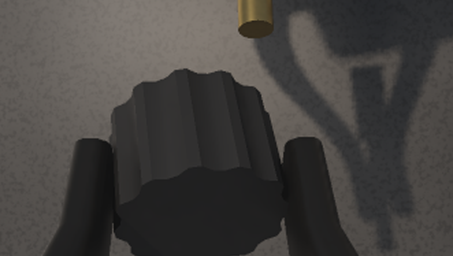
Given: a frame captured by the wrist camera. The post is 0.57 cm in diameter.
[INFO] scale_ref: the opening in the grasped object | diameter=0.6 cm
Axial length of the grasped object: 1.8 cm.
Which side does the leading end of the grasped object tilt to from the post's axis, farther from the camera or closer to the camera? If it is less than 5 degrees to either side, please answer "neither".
farther
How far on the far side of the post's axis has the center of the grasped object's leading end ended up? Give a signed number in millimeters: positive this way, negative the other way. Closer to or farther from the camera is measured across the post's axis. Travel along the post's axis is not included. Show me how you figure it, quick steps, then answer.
Leading end at (189, 128), post at (256, 29)
Gap along the axis ≈ 15.5 mm
Pushed straight on, it lands at (189, 41)
Its miss has a component of 9.8 px farther from the camera
Scale that way ≈ 3.12 px/mm
Offset = 9.8 / 3.12 = 3.1 mm
Answer: 3.1
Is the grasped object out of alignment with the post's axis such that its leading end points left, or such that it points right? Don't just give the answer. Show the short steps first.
Leading end at (189, 128)
10 mm back along its center line: (197, 177)
If it were straight, that would be at (190, 188)
The difference has a component of 8.3 px right
At about 6.51 px/mm, that's 8.3 / 6.51 = 1.3 mm
Its rear end leans asin(1.3 / 10) = 7° that way, so its leading end points left
Answer: left
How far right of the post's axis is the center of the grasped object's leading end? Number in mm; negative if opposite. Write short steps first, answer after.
Leading end at (189, 128), post at (256, 29)
Gap along the axis ≈ 15.5 mm
Pushed straight on, it lands at (189, 41)
Its miss has a component of 67.2 px left
Scale that way ≈ 6.11 px/mm
Offset = 67.2 / 6.11 = 11.0 mm
Answer: -11.0
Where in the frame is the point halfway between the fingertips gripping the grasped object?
(198, 163)
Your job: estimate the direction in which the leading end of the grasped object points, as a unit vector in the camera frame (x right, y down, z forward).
[-0.13, -0.81, 0.57]
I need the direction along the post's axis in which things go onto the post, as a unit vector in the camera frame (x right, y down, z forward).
[-0.02, -0.97, 0.26]
